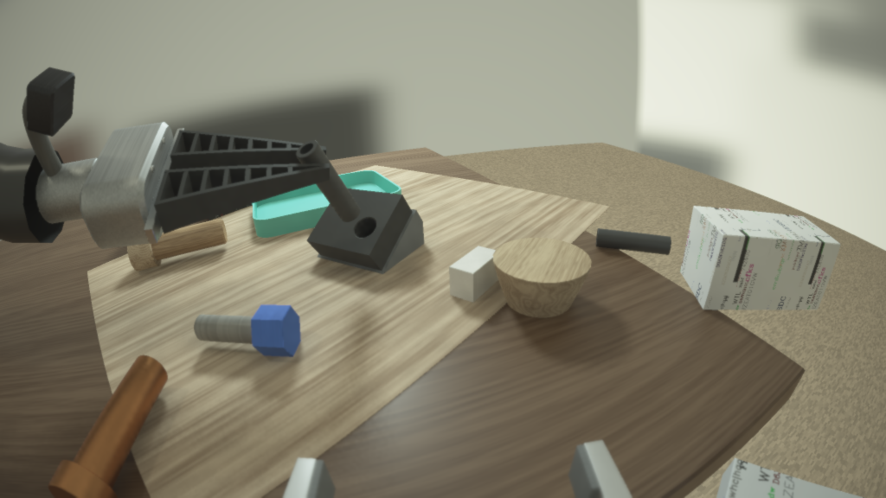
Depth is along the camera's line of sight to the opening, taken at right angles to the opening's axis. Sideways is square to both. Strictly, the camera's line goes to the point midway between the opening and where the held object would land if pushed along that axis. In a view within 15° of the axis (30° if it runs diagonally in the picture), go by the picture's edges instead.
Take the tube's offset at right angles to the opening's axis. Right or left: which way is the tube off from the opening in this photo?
It's off to the left.
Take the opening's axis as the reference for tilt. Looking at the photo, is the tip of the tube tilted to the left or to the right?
To the left.
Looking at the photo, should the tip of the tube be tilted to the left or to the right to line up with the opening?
To the right.
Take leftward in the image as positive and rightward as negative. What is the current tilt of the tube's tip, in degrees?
2.0°
